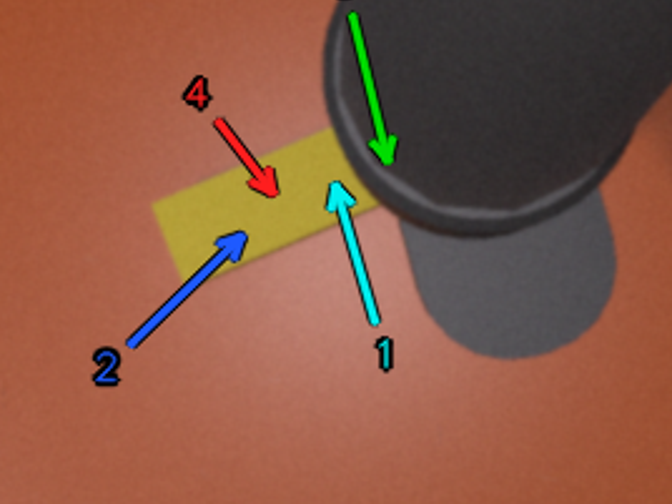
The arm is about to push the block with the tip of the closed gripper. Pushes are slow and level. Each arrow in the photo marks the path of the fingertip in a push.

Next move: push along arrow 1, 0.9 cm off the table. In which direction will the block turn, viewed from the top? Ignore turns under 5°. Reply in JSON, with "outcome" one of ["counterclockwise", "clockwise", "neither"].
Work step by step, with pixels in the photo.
The push goes from (374, 321) to (335, 186).
In the photo, it goes mostly up.
The center of mass is at (278, 200).
The push's line passes right of the center of mass.
Pushing up, right of the center of mass, turns it counterclockwise.
Answer: {"outcome": "counterclockwise"}
